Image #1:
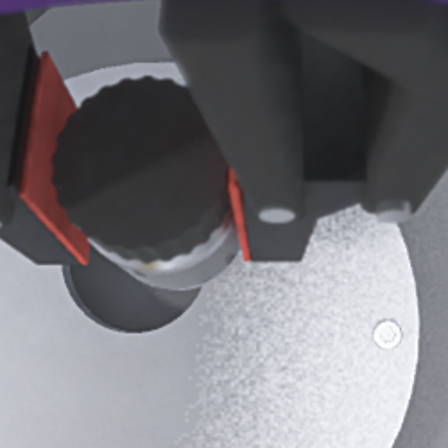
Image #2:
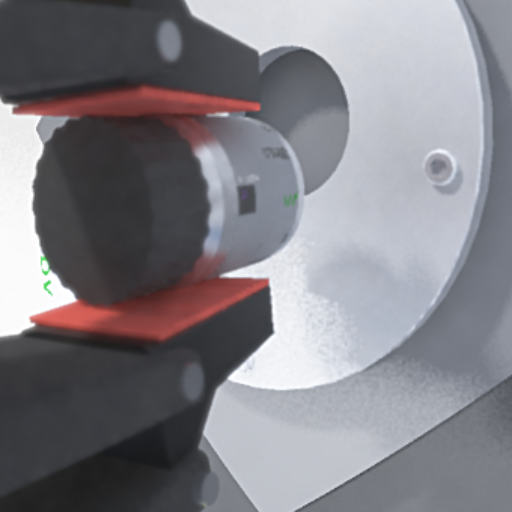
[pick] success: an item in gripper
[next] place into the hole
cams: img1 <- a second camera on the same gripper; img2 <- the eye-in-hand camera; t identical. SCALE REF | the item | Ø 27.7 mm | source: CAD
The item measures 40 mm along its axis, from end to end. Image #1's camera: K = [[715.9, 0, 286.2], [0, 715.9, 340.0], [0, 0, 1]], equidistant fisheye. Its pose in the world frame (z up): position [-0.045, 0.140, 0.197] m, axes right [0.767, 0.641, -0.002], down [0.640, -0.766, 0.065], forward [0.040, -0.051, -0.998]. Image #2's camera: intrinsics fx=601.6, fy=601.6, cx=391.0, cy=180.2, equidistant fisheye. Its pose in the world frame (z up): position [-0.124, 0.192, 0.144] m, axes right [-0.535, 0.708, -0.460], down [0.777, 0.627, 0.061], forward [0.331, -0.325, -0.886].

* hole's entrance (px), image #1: (133, 257)
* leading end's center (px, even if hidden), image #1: (179, 222)
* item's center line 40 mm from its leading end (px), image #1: (138, 159)
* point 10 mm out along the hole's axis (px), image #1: (123, 255)
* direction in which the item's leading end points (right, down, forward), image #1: [0.00, 0.06, 1.00]
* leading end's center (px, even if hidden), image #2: (246, 190)
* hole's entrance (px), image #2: (283, 122)
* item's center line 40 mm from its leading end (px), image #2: (87, 211)
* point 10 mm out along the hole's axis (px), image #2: (255, 121)
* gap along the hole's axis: 20.4 mm
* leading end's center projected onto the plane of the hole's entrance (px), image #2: (307, 183)
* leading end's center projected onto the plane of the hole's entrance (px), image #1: (193, 231)
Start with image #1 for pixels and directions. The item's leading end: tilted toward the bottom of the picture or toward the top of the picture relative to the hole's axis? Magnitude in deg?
down, 7 deg
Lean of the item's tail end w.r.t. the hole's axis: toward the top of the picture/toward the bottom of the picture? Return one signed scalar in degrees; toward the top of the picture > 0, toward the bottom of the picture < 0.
7
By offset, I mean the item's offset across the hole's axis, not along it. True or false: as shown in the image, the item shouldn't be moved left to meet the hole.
False
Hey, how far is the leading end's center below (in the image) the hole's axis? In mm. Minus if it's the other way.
-5.8
